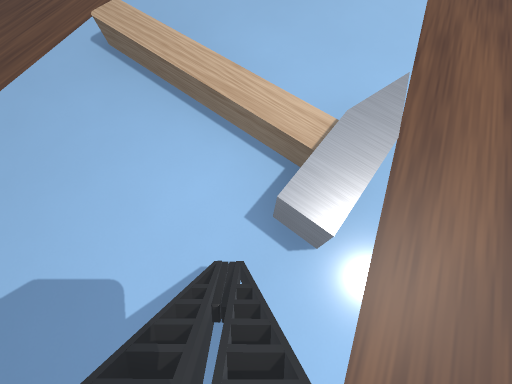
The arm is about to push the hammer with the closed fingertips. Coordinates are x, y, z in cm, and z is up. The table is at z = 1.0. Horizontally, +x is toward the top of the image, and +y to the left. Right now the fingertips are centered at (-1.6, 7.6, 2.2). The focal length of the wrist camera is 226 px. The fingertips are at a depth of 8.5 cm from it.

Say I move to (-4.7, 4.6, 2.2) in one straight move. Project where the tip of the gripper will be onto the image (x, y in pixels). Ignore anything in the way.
(320, 373)

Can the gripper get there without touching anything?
Yes.
